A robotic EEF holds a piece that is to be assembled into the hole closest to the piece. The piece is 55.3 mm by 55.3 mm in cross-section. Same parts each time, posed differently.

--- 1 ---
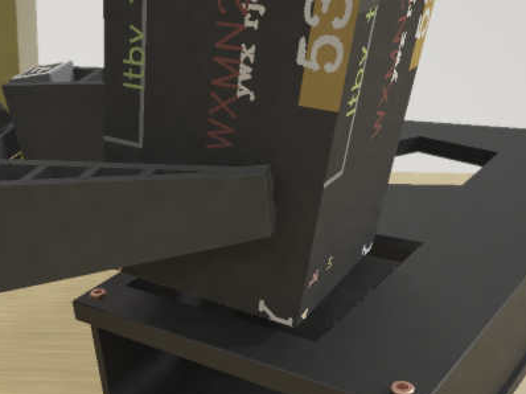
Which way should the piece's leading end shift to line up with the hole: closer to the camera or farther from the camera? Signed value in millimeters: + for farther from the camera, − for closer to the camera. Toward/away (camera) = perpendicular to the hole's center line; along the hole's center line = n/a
6.0
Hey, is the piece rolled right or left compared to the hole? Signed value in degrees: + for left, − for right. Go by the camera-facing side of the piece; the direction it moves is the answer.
-7
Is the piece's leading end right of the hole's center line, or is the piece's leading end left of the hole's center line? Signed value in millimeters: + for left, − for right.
8.6
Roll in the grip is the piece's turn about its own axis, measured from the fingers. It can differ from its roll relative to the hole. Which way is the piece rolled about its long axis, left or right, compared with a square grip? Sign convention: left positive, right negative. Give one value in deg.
11
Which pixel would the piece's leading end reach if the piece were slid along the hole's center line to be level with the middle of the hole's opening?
(243, 275)

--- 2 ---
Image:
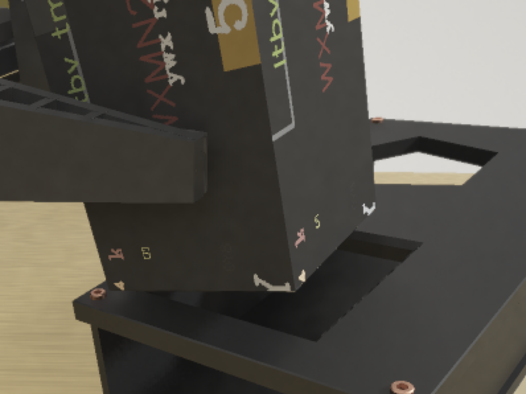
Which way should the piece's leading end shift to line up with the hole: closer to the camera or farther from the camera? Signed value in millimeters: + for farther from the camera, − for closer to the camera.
5.7
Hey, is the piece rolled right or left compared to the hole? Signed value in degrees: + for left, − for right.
-7
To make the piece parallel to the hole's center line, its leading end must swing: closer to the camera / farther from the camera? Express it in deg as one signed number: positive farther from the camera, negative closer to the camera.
6
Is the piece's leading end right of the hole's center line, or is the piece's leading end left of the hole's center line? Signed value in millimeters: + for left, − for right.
8.3
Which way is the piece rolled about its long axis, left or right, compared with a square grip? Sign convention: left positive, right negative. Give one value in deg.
0
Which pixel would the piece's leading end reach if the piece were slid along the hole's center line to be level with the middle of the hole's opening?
(244, 274)

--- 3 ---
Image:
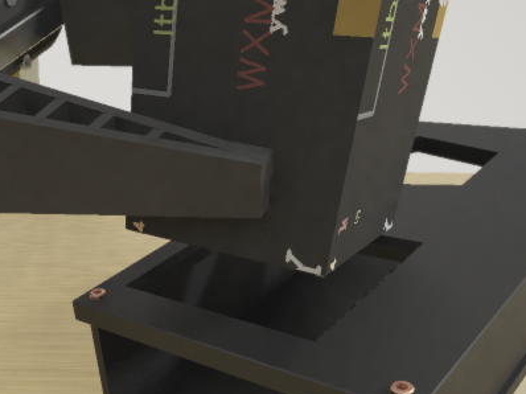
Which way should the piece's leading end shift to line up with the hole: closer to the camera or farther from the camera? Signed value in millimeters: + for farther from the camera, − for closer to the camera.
2.4
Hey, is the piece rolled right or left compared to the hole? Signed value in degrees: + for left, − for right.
-7
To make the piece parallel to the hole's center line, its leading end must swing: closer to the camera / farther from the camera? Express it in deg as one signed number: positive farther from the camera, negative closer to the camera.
8
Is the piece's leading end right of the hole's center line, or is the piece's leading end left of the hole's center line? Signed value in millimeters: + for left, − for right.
2.6
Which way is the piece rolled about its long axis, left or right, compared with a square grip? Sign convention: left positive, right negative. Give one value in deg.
1
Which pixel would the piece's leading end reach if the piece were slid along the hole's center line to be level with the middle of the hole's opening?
(264, 268)

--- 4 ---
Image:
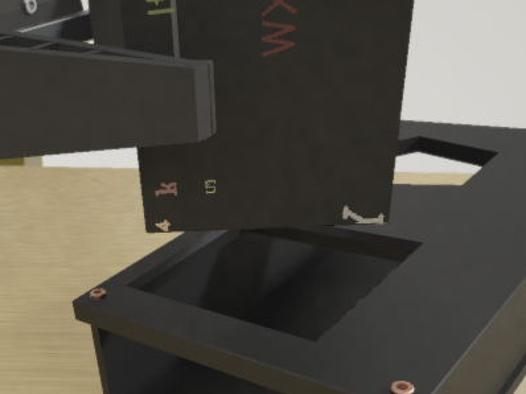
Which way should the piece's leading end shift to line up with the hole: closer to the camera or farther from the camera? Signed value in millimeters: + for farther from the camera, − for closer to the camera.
3.3
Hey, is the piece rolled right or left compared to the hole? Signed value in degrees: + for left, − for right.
-31
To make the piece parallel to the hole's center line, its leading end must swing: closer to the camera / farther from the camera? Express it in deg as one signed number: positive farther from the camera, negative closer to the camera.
-1
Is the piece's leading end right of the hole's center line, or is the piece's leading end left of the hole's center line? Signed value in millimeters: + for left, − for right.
2.0
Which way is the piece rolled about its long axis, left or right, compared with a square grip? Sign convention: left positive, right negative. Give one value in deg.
-31
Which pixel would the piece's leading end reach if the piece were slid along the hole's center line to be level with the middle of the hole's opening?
(266, 269)

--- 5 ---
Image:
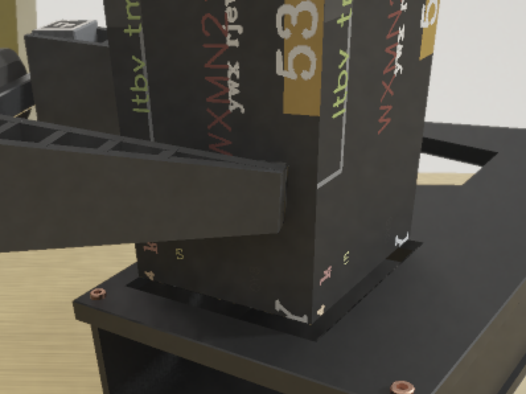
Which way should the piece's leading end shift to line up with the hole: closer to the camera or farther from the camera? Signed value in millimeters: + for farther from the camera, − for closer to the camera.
0.0
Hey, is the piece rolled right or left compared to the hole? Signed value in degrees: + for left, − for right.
0
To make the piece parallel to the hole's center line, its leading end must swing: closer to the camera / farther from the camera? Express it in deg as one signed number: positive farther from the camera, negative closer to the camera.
0
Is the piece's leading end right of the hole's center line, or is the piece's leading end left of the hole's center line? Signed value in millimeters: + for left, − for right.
0.0
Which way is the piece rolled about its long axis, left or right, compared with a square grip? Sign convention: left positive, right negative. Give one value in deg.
16
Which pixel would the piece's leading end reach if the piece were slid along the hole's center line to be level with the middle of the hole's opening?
(273, 264)

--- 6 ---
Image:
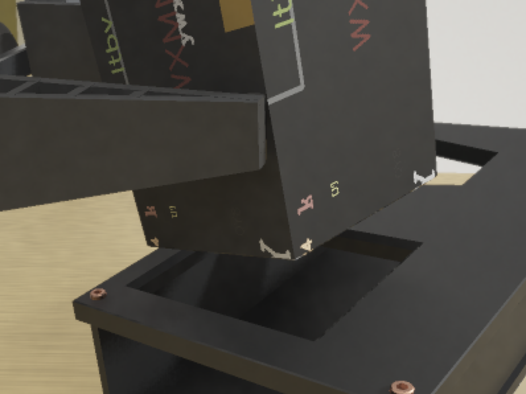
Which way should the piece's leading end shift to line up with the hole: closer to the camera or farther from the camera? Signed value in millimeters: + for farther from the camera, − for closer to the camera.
1.1
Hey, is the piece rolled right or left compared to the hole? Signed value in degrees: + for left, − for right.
10
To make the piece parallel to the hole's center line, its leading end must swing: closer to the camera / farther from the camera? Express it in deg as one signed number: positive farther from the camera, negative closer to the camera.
6
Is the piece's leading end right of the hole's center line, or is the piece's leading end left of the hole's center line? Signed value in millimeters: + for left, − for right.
-3.0
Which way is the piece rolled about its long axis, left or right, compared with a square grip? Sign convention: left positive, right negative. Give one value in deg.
25
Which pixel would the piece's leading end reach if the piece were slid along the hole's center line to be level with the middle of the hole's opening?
(283, 265)

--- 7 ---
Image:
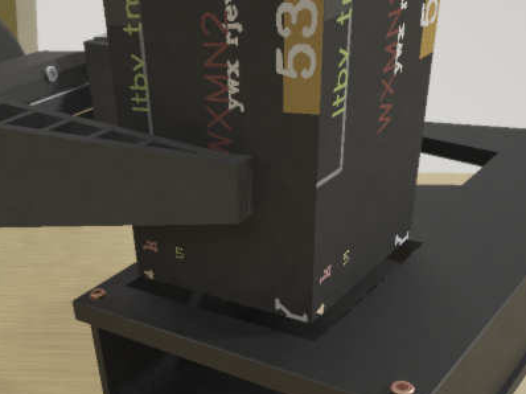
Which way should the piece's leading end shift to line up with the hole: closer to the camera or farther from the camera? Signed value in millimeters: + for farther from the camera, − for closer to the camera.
0.0
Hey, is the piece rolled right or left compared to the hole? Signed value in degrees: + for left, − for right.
0
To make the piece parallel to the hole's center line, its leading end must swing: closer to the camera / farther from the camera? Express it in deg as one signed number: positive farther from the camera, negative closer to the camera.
0
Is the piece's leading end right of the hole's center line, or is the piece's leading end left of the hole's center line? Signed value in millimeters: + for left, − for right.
0.0
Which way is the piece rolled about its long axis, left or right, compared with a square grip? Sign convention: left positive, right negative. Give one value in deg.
0
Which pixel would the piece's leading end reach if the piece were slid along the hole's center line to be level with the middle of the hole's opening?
(273, 264)

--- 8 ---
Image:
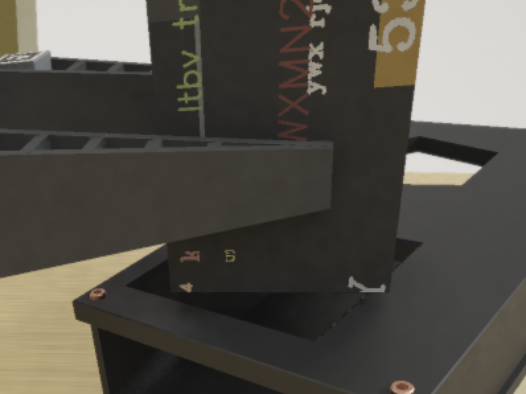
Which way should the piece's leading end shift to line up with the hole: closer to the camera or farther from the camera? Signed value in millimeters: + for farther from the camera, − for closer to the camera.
-4.2
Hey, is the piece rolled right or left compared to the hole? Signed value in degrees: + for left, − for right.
-29
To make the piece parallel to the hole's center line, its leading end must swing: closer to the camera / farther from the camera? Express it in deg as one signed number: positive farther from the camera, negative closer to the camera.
1
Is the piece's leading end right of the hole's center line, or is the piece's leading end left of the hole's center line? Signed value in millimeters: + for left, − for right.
-2.1
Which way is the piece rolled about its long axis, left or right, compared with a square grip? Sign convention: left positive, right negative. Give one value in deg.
0
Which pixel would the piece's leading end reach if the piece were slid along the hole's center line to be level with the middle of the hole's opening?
(280, 257)
